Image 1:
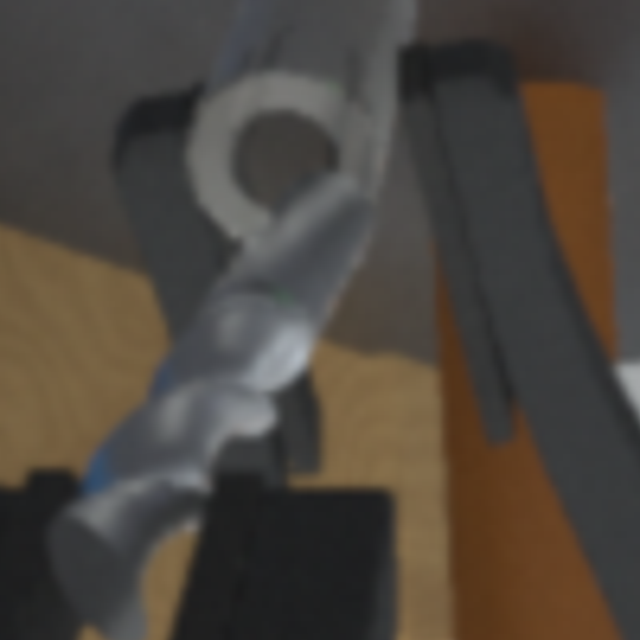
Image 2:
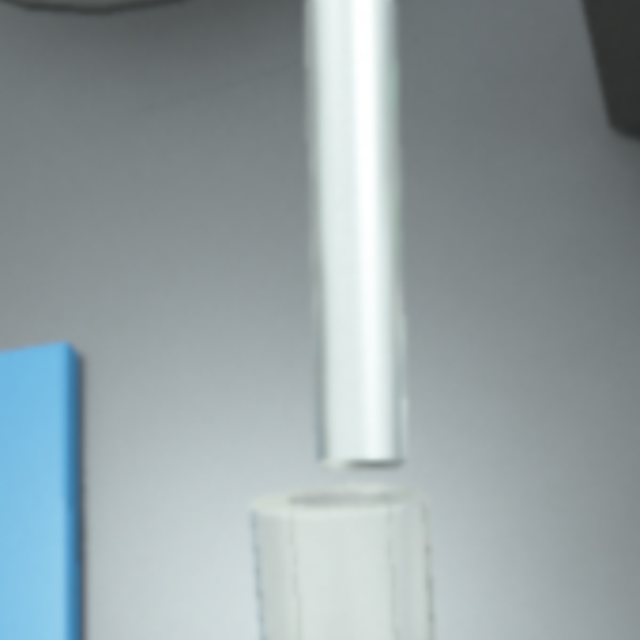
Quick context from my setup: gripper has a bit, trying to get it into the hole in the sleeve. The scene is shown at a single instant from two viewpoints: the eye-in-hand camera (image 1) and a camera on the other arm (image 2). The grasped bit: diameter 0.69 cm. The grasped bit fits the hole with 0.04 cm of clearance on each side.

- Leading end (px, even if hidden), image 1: (326, 216)
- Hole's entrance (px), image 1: (283, 161)
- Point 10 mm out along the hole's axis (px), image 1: (267, 215)
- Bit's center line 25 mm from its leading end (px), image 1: (275, 298)
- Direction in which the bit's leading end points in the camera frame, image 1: [0.04, -0.26, 0.96]
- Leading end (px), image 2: (361, 470)
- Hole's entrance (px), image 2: (338, 497)
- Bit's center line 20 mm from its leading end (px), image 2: (355, 203)
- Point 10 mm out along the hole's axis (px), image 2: (330, 368)
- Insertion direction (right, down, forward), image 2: [0.03, 0.97, 0.25]
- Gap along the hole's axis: 2.6 mm
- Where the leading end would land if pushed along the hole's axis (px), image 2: (364, 504)
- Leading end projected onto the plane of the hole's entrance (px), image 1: (330, 202)
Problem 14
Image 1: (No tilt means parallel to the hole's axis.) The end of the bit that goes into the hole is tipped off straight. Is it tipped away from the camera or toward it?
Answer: away
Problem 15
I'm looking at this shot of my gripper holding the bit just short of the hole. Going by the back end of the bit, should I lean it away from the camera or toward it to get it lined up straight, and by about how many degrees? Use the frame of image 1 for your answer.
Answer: Away from the camera, 10°
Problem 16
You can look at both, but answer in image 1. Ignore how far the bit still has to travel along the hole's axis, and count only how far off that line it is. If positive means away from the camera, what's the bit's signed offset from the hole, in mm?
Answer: +2.0 mm
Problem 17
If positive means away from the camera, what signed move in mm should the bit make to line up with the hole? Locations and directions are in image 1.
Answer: -2.0 mm
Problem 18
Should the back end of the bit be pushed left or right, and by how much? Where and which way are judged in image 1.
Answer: Right, 4°
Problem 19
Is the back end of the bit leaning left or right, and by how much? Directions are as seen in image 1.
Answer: Left, 4°
